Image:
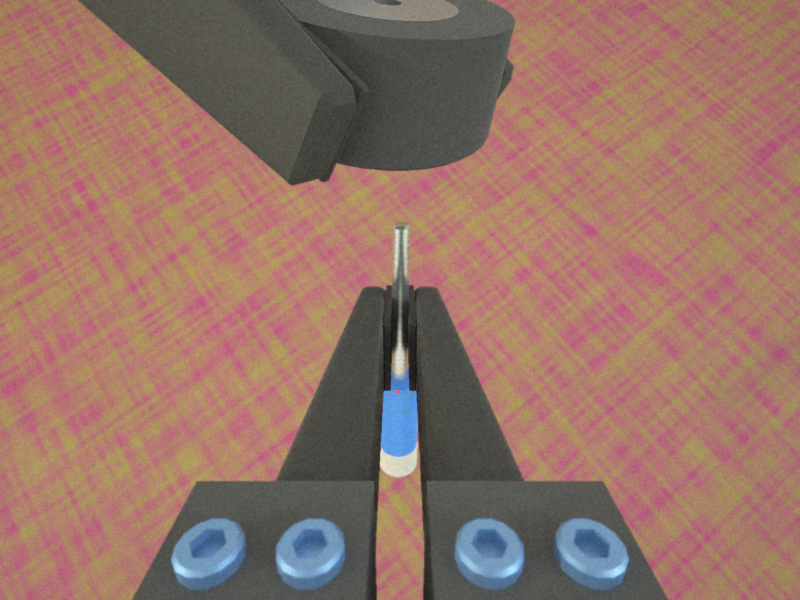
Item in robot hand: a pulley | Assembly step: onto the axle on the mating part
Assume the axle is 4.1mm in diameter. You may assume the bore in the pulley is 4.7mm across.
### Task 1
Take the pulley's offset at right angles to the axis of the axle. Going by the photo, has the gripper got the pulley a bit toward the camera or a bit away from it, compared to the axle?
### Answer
A bit away from the camera, 1 mm.
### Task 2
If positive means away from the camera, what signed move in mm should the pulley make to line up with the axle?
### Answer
-1 mm
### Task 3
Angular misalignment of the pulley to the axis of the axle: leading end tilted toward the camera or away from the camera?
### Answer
Away
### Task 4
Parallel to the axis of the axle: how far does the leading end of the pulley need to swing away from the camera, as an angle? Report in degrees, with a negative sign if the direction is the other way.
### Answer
-13
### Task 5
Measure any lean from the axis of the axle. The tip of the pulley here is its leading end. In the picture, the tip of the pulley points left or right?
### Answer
left
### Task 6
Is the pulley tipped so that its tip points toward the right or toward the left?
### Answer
Its tip points toward the left.
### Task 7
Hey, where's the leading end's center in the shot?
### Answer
(380, 119)
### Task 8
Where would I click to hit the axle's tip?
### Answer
(401, 224)
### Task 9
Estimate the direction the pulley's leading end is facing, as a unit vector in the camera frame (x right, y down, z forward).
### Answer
[-0.09, 0.72, 0.69]
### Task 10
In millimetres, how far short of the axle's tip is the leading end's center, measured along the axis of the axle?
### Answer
21 mm
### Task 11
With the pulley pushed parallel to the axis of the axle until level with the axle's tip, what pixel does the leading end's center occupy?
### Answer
(381, 221)
